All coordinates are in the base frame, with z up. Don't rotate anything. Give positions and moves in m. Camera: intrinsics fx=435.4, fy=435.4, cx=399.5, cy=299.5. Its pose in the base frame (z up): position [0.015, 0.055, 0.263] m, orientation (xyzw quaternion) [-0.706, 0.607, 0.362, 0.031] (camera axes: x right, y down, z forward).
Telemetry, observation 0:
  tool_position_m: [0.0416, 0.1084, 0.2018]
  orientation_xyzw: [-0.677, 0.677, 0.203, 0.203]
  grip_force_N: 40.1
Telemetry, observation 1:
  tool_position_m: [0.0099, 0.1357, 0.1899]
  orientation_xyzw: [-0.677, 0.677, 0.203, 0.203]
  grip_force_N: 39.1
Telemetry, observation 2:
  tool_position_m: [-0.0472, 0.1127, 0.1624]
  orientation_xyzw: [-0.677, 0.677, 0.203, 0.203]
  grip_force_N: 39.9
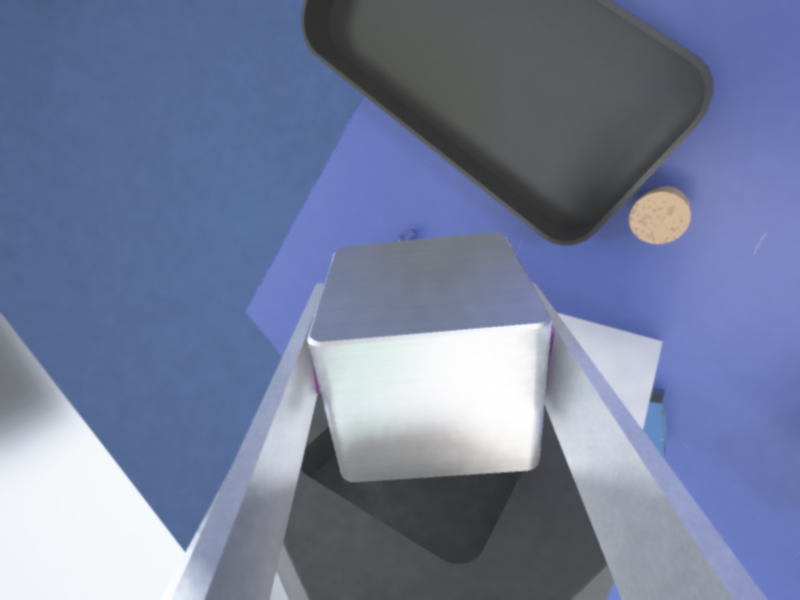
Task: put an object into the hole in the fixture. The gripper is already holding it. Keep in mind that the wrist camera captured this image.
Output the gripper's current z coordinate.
0.1624
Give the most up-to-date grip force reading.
39.9 N
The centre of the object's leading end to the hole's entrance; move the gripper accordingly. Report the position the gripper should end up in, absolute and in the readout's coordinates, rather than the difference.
[-0.0587, 0.1129, 0.1668]
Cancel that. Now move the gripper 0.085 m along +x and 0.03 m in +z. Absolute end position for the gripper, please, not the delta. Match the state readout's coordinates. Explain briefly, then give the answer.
Now at [-0.0472, 0.1127, 0.1624]
Move by [0.0850, 0.0000, 0.0300]
x: -0.0472 + 0.0850 = 0.0378
y: 0.1127 + 0.0000 = 0.1127
z: 0.1624 + 0.0300 = 0.1924
=> [0.0378, 0.1127, 0.1924]
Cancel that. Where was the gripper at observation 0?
[0.0416, 0.1084, 0.2018]
